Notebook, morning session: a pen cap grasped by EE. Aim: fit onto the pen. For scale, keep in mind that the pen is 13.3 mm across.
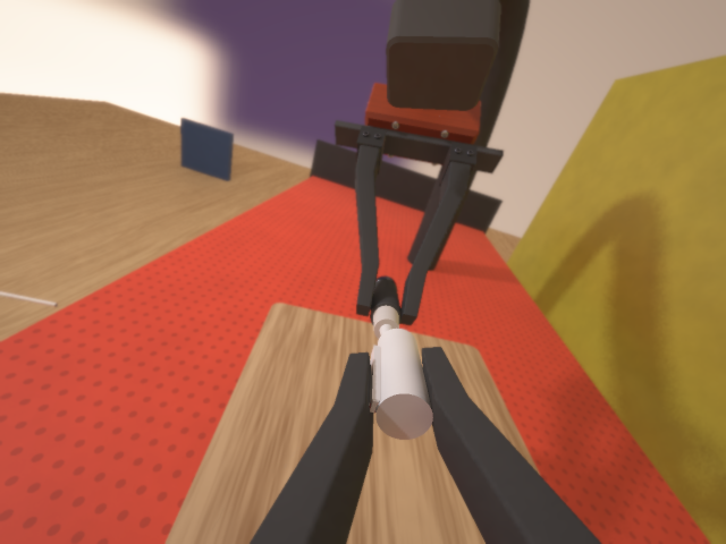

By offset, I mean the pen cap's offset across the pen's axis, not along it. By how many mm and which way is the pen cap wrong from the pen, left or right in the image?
4.1 mm right
